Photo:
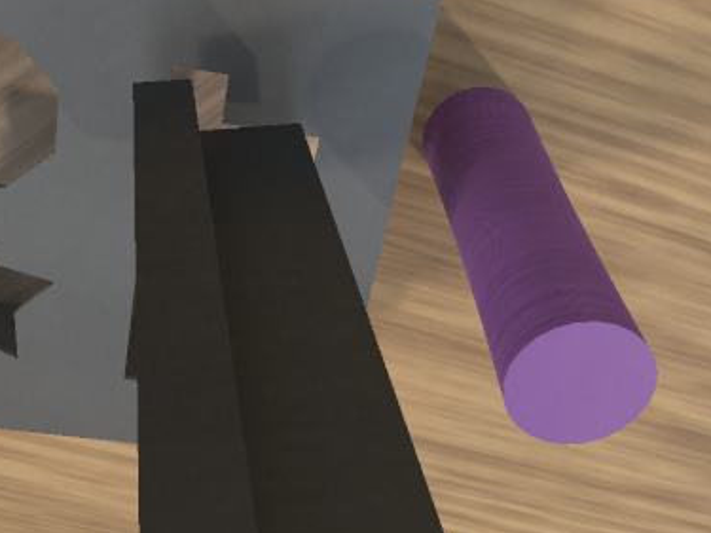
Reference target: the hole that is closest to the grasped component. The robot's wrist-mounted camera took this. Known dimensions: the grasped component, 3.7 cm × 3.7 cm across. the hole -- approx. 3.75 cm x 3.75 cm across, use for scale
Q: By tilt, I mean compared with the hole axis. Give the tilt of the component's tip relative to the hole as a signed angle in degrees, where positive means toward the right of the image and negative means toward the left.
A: -8°
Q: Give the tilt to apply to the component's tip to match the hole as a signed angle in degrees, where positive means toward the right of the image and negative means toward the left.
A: +8°
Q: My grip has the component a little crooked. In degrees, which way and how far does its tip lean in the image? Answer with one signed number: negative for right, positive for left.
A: 8°
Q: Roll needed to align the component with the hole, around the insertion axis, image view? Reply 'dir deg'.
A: cw 10
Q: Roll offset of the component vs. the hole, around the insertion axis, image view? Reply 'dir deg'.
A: ccw 10
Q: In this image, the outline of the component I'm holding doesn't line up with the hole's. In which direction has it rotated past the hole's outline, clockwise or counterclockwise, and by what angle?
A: Counterclockwise, 10°.
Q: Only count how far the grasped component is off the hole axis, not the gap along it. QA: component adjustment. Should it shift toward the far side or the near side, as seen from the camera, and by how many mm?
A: Far side, 5.2 mm
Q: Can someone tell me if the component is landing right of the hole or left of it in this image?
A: It's landing left of it.
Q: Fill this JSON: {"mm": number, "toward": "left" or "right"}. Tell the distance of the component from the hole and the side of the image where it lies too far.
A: {"mm": 4.4, "toward": "left"}
